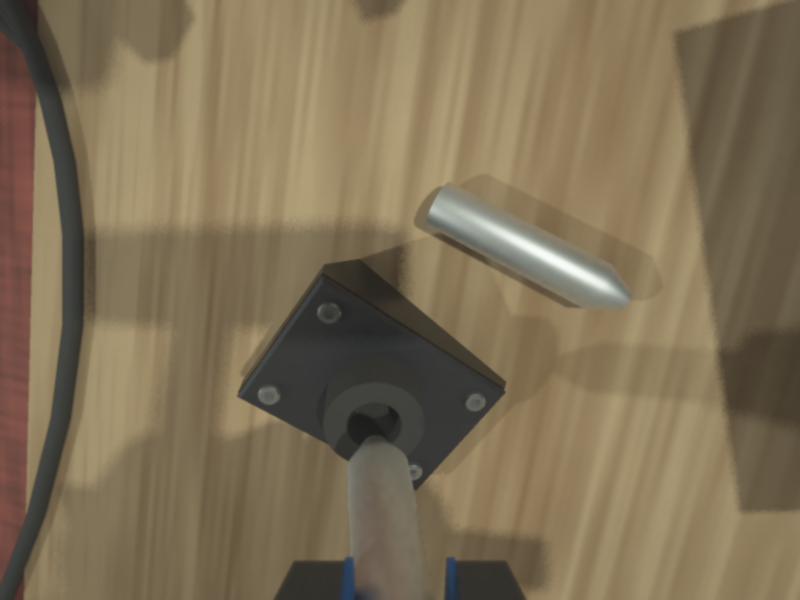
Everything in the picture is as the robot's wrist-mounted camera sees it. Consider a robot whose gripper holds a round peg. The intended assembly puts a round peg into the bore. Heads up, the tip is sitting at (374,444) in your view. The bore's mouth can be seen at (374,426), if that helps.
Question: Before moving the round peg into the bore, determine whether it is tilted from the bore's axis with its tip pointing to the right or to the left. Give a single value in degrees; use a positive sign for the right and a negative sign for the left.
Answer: -3
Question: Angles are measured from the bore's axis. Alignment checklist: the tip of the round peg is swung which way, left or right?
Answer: left
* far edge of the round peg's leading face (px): (375,453)
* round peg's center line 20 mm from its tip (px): (385,526)
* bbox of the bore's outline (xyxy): [346, 402, 402, 448]
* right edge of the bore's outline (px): (402,424)
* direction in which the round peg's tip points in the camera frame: [-0.13, -0.40, 0.91]
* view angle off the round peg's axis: 40°
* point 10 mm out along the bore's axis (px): (375,458)
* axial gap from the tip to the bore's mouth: 6 mm
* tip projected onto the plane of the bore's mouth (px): (374,426)
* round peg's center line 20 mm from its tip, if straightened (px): (377,525)
